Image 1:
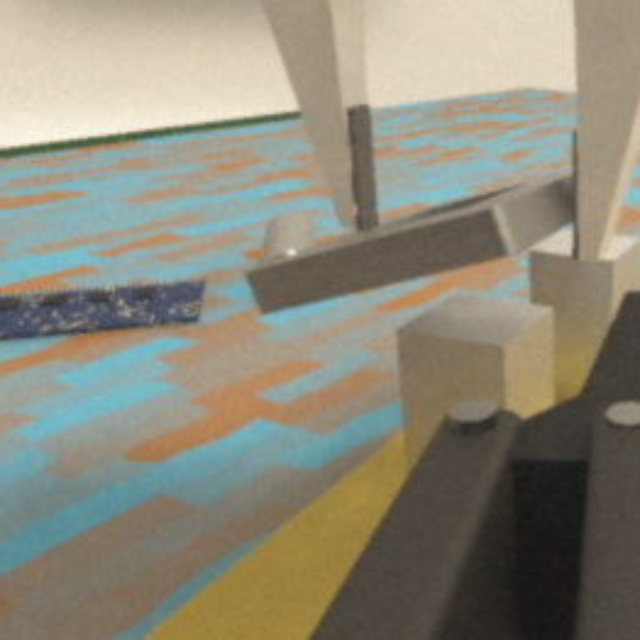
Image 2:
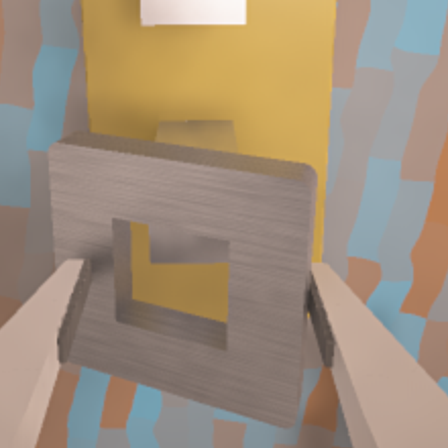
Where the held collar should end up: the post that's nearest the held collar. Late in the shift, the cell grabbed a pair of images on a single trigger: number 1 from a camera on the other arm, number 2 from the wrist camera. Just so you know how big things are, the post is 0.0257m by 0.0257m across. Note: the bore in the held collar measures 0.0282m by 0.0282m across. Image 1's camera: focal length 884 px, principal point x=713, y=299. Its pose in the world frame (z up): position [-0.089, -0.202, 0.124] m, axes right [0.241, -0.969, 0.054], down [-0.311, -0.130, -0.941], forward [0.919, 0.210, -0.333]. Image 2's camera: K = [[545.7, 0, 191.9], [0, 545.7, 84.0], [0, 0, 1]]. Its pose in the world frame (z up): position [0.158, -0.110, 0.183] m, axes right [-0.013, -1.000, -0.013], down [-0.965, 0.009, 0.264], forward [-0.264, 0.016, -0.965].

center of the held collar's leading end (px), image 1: x=460, y=247
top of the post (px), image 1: x=478, y=318
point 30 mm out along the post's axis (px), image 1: x=473, y=189
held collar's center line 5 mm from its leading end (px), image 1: x=452, y=226
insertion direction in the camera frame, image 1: [-0.05, 0.94, 0.33]
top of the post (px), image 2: x=195, y=221
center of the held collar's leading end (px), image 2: x=183, y=262
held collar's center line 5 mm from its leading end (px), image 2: x=175, y=273
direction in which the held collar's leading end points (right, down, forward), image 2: [0.35, -0.24, 0.91]
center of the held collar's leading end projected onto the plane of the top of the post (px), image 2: x=185, y=226
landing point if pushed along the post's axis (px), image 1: x=463, y=318
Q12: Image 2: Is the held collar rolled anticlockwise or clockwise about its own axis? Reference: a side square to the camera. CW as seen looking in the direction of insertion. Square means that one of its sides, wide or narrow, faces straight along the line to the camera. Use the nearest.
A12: anticlockwise
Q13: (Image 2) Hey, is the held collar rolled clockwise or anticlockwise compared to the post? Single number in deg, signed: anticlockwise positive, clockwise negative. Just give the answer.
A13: -1
